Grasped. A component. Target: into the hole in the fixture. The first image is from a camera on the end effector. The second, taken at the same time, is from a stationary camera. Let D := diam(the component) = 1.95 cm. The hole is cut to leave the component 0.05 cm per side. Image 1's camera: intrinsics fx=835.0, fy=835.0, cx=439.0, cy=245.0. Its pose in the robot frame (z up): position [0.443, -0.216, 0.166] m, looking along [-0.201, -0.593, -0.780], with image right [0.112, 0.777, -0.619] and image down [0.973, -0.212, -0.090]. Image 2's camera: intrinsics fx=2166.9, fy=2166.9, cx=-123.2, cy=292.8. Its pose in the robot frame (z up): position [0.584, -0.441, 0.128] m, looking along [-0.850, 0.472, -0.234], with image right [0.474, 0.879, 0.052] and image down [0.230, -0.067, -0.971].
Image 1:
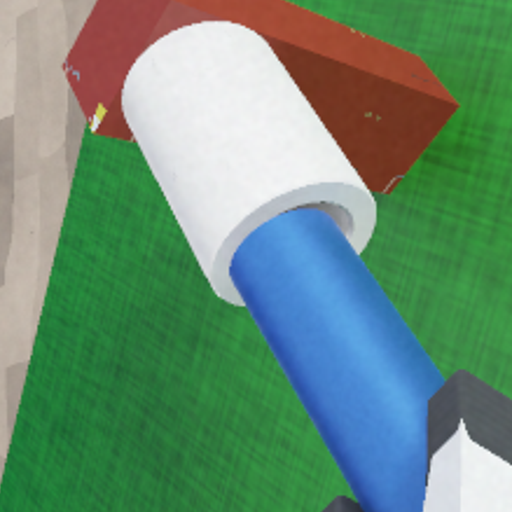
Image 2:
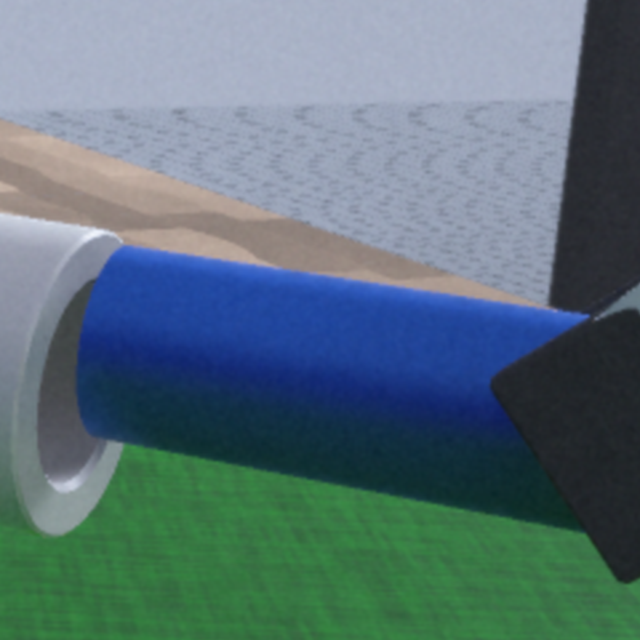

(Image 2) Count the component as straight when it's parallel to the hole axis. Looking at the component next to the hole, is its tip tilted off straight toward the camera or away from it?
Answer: Its tip is tilted off toward the camera.

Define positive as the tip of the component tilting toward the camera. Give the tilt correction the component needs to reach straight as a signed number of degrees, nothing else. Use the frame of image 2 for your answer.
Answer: -2
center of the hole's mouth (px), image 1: (297, 247)
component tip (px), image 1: (284, 252)
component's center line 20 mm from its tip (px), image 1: (341, 342)
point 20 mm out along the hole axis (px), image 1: (350, 336)
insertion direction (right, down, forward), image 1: [-0.51, -0.71, 0.49]
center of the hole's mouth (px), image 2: (83, 385)
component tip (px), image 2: (113, 342)
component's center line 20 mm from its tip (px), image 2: (309, 375)
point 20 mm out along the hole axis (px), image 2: (274, 422)
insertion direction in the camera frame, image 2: [-0.87, -0.16, 0.47]
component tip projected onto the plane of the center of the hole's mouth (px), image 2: (90, 337)
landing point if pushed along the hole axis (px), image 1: (278, 241)

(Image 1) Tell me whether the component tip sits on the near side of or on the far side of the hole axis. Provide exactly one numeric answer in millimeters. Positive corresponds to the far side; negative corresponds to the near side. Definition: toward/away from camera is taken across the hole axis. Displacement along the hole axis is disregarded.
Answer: -4.3

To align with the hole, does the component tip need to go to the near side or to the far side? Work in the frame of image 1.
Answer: far side
